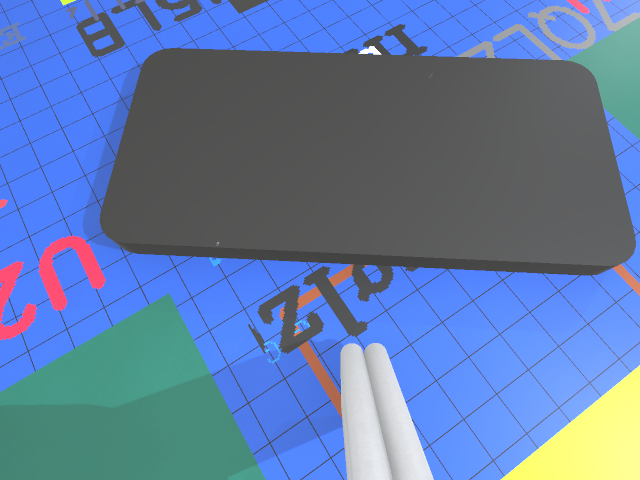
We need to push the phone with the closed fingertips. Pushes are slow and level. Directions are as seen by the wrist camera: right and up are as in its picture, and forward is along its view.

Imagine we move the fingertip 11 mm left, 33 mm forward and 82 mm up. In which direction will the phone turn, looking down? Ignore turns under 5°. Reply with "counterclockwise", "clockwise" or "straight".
clockwise

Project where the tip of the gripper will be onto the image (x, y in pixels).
[321, 108]

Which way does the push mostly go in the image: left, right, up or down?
up

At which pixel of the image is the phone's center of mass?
[362, 151]
